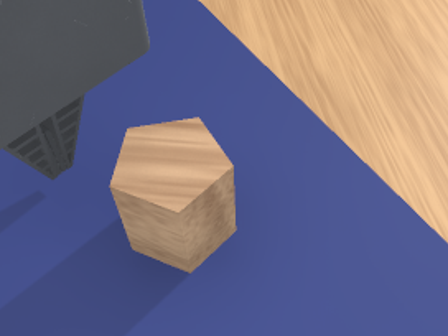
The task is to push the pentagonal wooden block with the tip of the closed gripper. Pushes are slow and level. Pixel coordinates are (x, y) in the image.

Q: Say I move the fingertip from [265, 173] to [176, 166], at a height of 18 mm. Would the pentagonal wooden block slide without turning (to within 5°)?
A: No.
